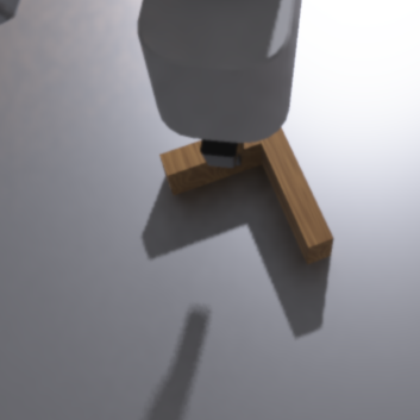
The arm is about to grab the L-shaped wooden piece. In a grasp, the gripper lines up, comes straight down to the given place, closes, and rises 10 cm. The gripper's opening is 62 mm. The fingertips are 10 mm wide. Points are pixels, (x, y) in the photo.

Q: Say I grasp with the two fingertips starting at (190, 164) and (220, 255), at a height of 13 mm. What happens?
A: A finger hits the L-shaped wooden piece on the way in.
